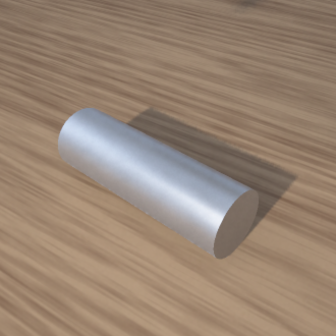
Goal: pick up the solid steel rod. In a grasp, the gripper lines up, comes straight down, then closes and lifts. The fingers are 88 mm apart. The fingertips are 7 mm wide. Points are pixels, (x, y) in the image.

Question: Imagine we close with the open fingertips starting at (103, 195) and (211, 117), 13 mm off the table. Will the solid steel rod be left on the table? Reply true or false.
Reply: false
